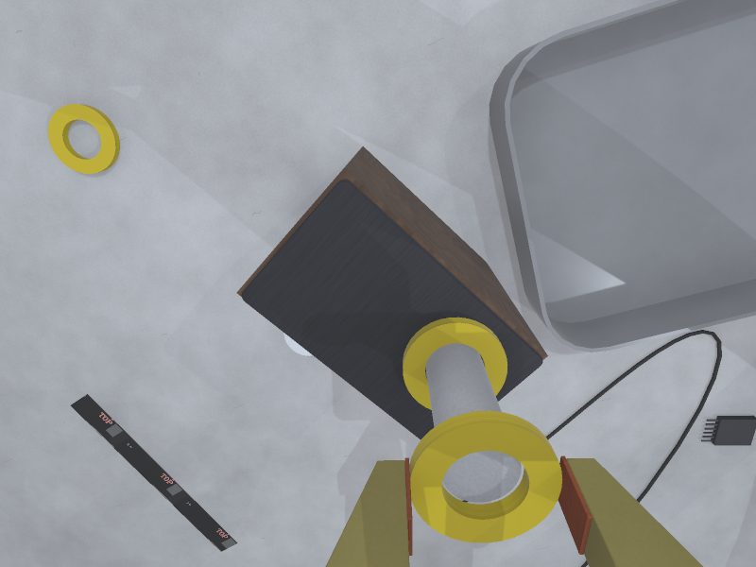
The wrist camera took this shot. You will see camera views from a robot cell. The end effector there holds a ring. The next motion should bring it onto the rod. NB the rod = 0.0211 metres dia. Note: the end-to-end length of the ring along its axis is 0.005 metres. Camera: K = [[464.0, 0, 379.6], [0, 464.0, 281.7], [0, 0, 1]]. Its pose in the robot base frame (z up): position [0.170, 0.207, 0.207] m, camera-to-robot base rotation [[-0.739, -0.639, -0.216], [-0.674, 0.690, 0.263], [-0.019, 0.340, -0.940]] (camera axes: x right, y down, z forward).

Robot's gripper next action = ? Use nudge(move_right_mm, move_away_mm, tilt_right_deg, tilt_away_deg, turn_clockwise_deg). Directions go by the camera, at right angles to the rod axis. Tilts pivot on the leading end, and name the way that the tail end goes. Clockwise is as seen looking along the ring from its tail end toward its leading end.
nudge(-0.2, 0.0, 0, 0, 0)
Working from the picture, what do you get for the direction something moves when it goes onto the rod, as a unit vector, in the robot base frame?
[0.00, 0.00, -1.00]
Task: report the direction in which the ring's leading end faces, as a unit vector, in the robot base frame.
[0.00, 0.00, -1.00]
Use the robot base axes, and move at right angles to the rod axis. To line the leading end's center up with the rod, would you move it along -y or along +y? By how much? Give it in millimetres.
+y, 0.1 mm
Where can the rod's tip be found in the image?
(480, 471)
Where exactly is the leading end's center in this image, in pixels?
(481, 471)
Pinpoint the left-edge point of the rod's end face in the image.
(442, 479)
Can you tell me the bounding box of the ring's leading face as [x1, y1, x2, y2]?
[409, 410, 555, 526]
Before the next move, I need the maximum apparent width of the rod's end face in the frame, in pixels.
81 px
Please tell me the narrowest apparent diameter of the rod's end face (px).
64 px
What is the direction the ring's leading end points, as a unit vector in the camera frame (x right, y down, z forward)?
[0.02, -0.34, 0.94]
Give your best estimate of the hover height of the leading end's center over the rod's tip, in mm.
0.2 mm
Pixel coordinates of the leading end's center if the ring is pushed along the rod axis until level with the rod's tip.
(481, 471)
